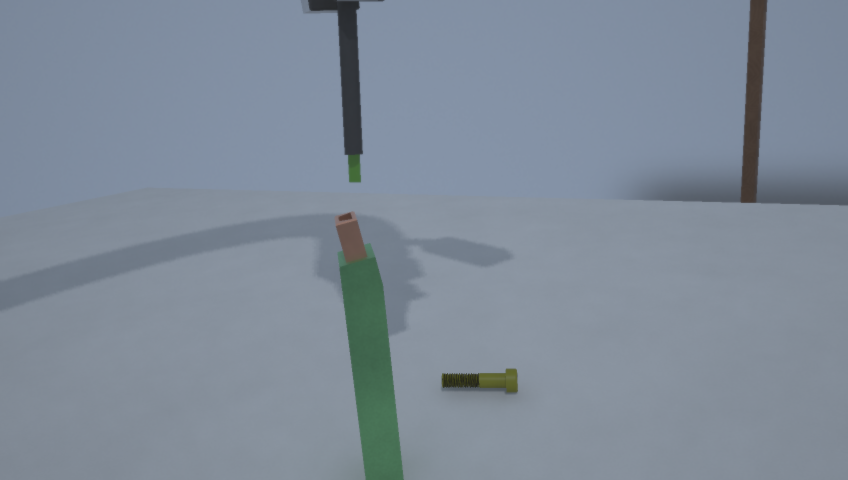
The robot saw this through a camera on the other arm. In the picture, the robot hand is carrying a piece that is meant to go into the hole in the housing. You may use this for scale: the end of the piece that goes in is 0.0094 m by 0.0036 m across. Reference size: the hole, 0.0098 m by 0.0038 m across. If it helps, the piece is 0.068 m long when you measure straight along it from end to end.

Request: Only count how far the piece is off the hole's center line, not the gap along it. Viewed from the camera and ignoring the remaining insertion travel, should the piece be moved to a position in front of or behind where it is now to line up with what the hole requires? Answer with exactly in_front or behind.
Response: in_front
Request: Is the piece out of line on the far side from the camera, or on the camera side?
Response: On the far side from the camera, 10.8 mm.
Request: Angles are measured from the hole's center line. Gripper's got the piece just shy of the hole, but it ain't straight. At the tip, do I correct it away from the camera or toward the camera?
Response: Away
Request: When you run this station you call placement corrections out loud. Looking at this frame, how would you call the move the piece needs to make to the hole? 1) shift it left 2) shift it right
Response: 1
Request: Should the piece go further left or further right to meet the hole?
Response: left
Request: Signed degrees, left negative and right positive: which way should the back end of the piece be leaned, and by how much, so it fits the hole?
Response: -12.7°
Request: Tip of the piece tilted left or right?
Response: Left
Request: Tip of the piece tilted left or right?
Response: Left
